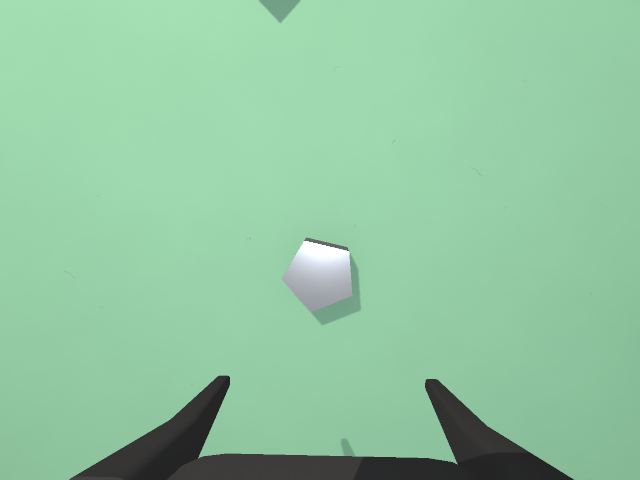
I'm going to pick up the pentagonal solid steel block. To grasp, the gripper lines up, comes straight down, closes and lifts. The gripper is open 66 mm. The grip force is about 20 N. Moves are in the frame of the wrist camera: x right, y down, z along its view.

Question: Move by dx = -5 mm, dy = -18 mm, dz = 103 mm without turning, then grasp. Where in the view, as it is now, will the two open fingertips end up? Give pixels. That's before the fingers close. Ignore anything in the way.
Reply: [267, 284] and [365, 285]

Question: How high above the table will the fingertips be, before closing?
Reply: 5 mm

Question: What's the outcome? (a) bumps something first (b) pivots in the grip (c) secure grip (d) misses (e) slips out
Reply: c

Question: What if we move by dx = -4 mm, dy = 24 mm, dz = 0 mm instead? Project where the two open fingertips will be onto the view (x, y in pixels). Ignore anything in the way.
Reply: [219, 451] and [414, 455]

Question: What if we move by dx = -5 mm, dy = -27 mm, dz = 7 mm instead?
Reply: [221, 296] and [402, 298]

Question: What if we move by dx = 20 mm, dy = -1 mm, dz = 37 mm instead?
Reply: [296, 342] and [440, 344]

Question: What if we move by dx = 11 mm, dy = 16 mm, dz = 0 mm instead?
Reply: [261, 427] and [457, 431]

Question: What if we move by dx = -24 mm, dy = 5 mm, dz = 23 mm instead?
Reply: [189, 366] and [347, 368]

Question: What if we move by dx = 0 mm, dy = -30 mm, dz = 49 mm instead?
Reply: [259, 276] and [390, 277]

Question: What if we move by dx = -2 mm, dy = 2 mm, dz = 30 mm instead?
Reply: [246, 354] and [397, 357]
